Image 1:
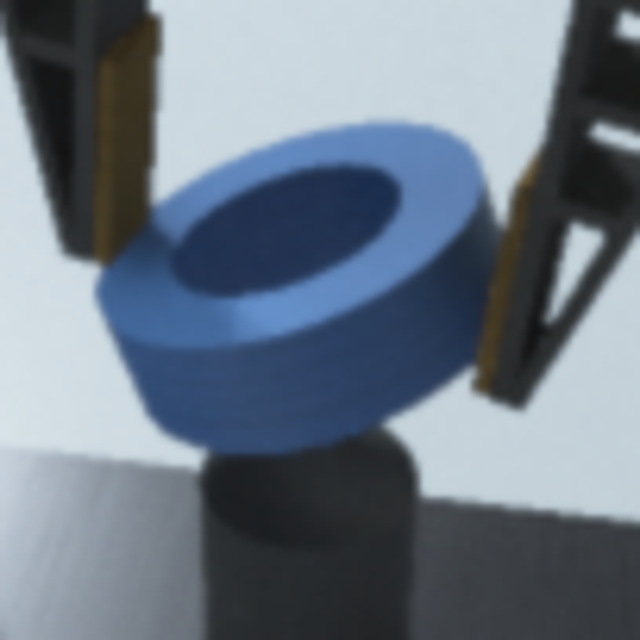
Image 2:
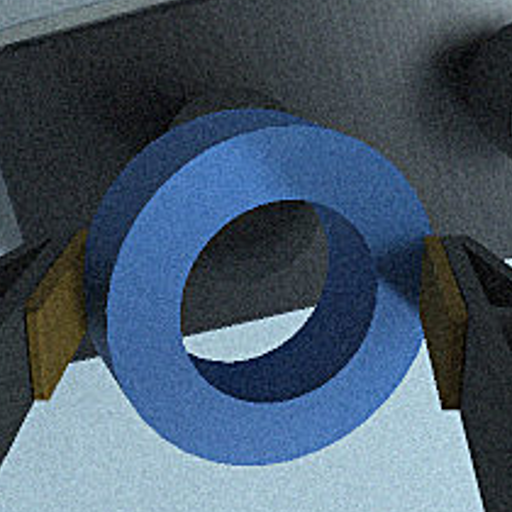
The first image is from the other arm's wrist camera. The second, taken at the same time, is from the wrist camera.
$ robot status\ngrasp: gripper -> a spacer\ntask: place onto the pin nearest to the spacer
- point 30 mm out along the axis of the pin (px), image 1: [312, 214]
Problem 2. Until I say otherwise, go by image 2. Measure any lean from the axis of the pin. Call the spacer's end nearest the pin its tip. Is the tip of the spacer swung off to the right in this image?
No.
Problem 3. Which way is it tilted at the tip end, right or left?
left
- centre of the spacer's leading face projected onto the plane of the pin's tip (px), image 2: [237, 231]
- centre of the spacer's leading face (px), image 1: [325, 334]
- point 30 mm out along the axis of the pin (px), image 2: [242, 290]
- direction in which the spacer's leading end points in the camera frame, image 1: [0.34, 0.77, 0.53]
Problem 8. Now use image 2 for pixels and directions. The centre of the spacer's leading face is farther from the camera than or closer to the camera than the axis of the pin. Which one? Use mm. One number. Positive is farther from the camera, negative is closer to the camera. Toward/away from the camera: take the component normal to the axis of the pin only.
4
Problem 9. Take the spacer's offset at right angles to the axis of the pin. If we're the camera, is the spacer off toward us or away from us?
away from us
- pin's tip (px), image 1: [309, 475]
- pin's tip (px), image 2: [237, 202]
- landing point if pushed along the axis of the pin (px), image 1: [323, 451]
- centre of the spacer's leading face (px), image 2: [240, 270]
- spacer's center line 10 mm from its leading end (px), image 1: [290, 243]
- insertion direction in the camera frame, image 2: [-0.05, -0.32, 0.95]
